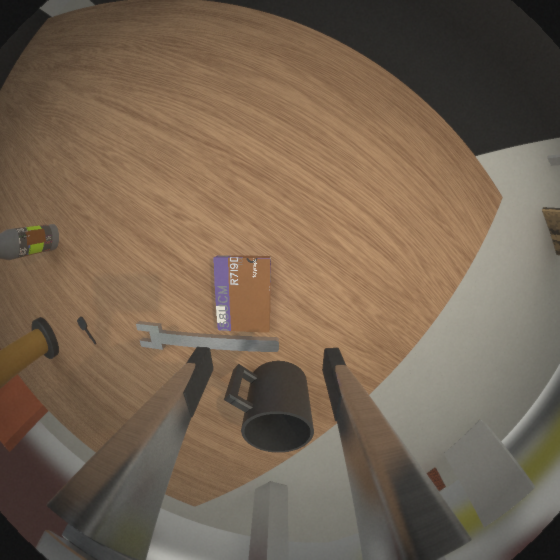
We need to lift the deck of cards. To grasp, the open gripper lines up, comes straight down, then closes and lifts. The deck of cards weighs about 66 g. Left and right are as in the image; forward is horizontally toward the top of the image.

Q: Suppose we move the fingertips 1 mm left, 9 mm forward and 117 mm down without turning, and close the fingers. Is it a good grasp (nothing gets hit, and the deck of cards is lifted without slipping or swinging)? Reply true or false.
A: false

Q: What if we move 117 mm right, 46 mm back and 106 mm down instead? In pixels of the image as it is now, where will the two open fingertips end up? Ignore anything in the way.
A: [346, 340] and [398, 336]

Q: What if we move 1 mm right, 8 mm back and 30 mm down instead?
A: [225, 346] and [316, 346]

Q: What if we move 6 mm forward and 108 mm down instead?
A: [240, 296] and [306, 296]

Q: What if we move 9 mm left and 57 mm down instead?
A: [220, 321] and [300, 322]

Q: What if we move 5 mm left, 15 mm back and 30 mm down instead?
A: [218, 352] and [308, 353]

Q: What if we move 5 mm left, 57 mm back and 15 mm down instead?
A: [222, 405] and [307, 407]

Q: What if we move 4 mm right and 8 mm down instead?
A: [221, 353] and [327, 353]

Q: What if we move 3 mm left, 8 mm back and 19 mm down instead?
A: [217, 354] and [313, 354]
